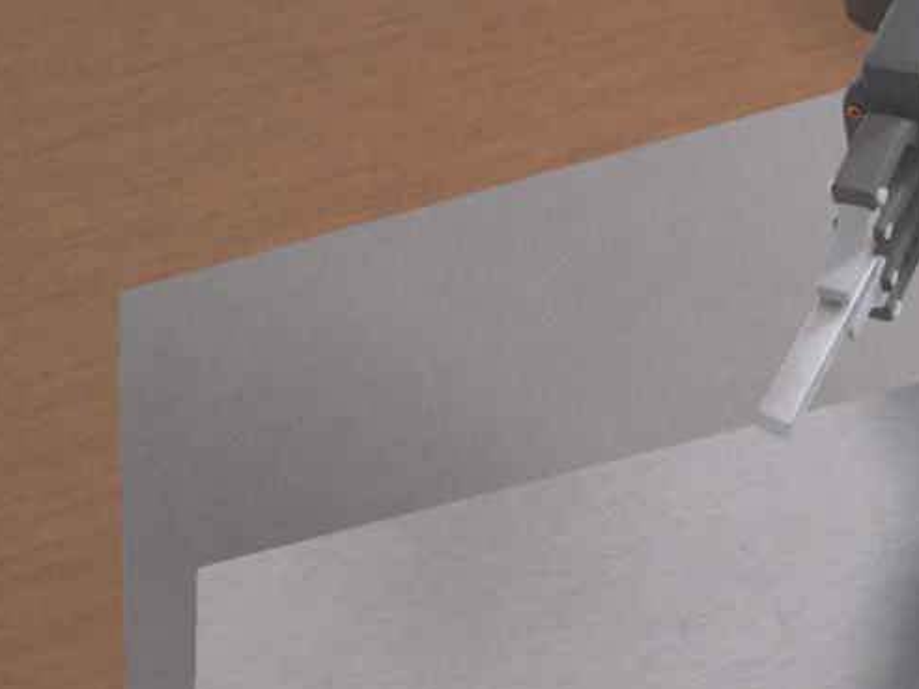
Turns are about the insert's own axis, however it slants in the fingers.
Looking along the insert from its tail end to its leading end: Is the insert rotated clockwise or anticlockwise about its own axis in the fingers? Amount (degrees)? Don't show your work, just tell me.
Anticlockwise, 11°
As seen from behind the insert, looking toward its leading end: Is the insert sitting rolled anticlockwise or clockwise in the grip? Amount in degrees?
Anticlockwise, 11°
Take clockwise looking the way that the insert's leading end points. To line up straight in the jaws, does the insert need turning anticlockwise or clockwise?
Clockwise
